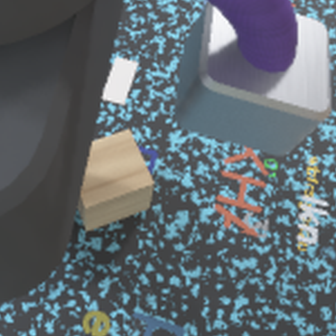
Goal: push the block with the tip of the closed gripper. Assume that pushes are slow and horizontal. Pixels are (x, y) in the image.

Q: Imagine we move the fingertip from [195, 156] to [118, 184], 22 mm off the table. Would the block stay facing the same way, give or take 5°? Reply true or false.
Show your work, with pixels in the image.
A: In the image, it goes mostly left.
The center of mass is at [107, 180]. Projected to the push's height, it's at [108, 174].
The push's line passes below the center of mass.
Pushing left, below the center of mass, turns it clockwise.
Answer: false
